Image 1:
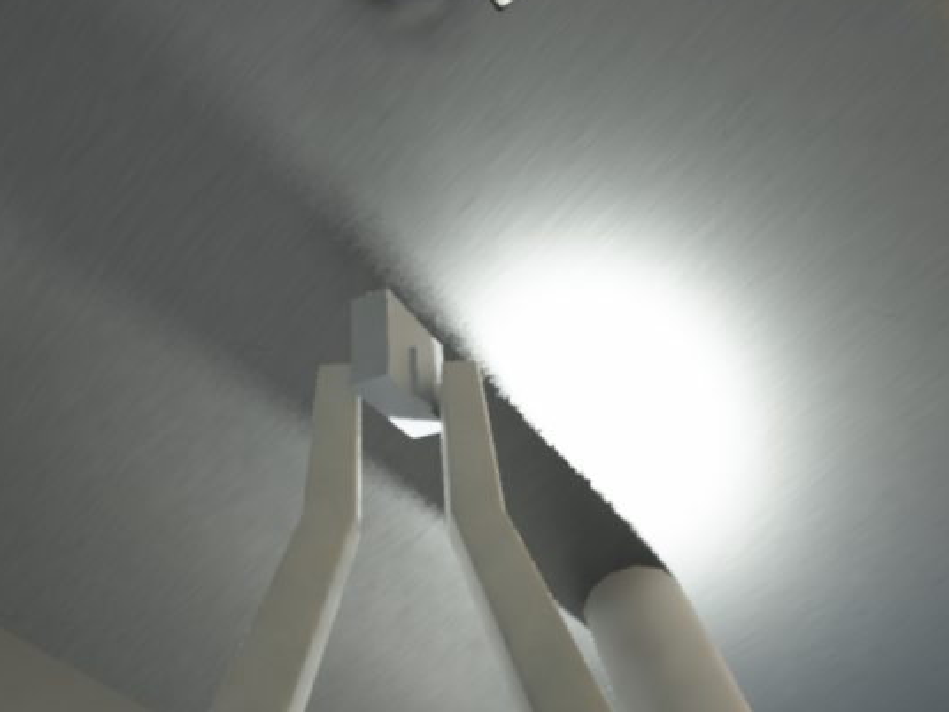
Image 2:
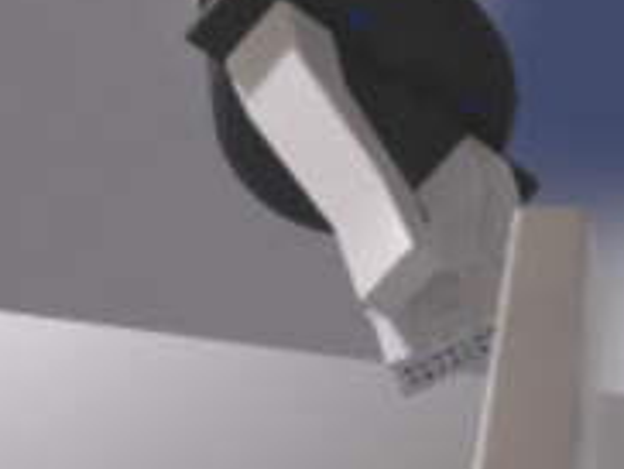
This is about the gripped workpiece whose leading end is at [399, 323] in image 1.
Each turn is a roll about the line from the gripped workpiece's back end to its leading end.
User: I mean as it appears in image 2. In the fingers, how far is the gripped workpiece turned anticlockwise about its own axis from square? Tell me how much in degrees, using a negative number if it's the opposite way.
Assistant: -28

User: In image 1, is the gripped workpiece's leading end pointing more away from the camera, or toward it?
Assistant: Away

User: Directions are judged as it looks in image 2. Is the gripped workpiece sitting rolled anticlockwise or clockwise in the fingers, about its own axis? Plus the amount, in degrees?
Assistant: Clockwise, 28°

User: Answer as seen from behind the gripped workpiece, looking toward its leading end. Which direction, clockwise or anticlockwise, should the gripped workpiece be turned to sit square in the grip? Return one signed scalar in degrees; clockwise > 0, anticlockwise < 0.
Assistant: 28

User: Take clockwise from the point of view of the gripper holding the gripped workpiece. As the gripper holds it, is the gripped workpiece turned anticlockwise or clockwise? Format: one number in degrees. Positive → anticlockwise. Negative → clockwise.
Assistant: 28
